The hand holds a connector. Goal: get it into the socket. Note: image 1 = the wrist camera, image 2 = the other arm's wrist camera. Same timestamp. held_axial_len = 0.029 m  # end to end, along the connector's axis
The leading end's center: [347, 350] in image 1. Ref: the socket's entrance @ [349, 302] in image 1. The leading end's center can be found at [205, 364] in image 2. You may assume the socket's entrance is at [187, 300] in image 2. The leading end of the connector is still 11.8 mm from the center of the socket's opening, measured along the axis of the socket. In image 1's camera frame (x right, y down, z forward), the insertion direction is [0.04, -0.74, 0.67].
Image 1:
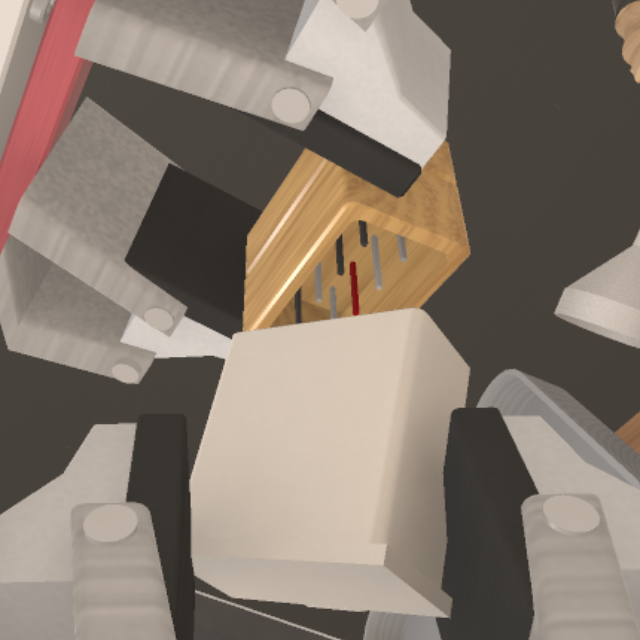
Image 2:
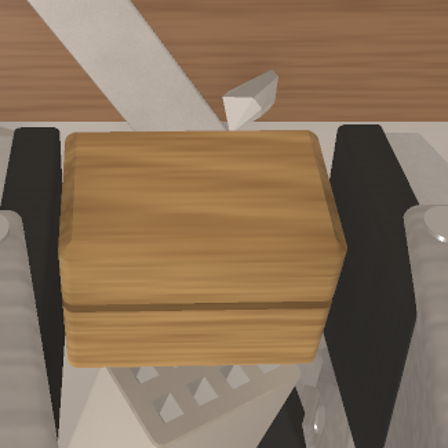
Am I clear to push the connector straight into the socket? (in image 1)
No. Tilt the connector's back end 14 deg right and 9 deg closer to the camera, pivoting on its leading end. Roll it 31 deg counterclockwise, as seen from its back end. Move the connector 0.6 mm right and 4.0 mm farther from the camera. Then push it straight in.

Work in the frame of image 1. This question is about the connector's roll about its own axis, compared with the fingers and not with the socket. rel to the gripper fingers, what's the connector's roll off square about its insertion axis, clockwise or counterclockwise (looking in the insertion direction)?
counterclockwise

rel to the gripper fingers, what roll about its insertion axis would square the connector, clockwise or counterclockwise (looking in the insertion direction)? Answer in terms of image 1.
clockwise
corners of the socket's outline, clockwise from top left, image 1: [354, 217], [453, 256], [345, 372], [256, 343]
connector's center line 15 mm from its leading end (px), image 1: [323, 461]
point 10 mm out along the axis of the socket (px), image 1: [353, 359]
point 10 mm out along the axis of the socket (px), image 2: [183, 340]
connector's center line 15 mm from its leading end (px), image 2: [174, 425]
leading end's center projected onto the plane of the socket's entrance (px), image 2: [211, 318]
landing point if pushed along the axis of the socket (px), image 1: [343, 282]
